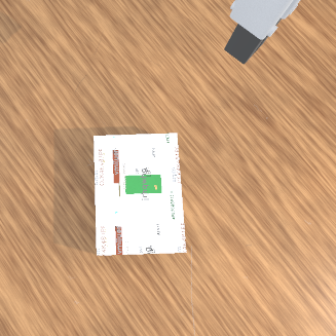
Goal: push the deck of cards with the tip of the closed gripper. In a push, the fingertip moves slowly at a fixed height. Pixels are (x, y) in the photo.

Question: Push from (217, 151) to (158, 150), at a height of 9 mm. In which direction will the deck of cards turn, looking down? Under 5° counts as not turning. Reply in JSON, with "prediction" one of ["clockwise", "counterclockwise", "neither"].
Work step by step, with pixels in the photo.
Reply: In the photo, it goes mostly left.
The center of mass is at (137, 194).
The push's line passes above the center of mass.
Pushing left, above the center of mass, turns it counterclockwise.
Answer: {"prediction": "counterclockwise"}
